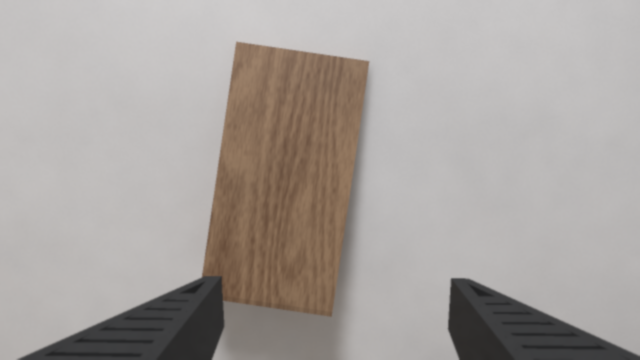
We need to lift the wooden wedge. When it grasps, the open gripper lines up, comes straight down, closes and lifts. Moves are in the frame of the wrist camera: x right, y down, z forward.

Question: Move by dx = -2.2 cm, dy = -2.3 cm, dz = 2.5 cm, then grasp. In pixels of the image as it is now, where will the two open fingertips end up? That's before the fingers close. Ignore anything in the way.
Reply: (176, 217) and (365, 218)

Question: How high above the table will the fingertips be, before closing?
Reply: 2.3 cm

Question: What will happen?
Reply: The fingers miss it, and close on air.

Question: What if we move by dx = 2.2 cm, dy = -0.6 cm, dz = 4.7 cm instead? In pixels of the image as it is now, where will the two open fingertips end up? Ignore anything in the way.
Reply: (303, 254) and (471, 255)
